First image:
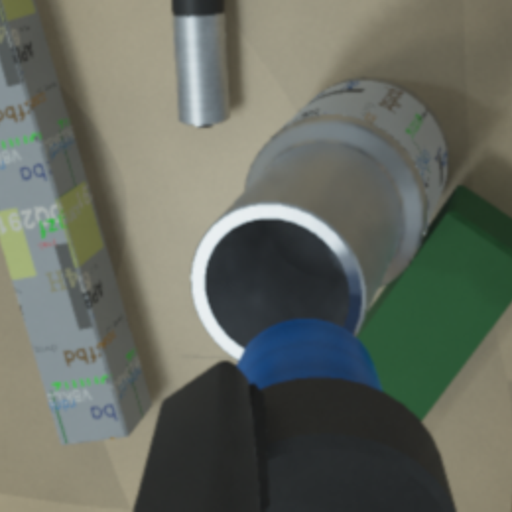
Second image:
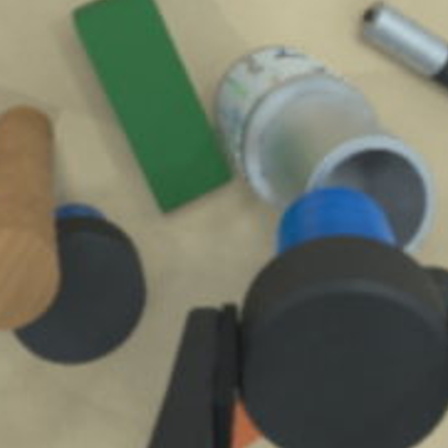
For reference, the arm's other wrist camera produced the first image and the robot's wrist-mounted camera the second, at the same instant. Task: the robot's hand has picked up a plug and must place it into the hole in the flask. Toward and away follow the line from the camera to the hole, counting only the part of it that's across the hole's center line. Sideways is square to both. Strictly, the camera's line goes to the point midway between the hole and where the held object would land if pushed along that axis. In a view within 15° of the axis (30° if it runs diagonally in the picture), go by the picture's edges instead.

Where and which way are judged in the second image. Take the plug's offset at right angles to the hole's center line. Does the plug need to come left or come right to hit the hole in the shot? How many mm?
Right, 10.3 mm
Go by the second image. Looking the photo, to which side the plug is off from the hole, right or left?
Left
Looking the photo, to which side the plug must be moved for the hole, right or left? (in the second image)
Right
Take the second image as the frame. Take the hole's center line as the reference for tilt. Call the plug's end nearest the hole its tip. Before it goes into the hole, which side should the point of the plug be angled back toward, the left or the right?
It should be angled back toward the left.
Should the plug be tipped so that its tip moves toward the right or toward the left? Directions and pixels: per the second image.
Its tip should move toward the left.
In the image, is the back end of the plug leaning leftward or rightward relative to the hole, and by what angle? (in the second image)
Leftward, 14°
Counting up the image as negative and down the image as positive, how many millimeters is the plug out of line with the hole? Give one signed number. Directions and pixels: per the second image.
+0.8 mm
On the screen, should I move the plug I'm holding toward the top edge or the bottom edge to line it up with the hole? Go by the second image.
top
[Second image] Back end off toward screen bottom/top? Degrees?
Toward screen bottom, 10°
